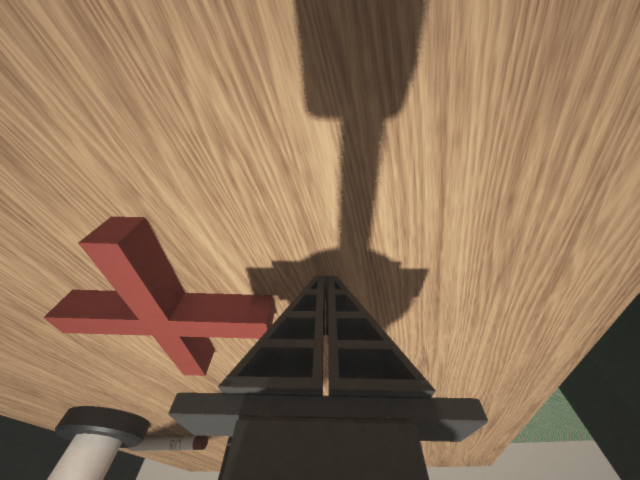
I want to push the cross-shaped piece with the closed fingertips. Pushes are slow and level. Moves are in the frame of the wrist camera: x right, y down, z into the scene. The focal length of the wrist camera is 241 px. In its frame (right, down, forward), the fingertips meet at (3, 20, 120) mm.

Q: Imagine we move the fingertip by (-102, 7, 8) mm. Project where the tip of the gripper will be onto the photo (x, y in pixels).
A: (134, 290)

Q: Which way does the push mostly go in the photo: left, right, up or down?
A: left

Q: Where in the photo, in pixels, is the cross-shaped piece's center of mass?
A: (168, 313)

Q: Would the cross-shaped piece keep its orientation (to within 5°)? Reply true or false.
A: false

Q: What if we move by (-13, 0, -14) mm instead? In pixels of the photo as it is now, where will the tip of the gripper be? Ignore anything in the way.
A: (296, 286)

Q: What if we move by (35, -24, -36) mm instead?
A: (429, 230)

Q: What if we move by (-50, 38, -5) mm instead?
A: (220, 363)
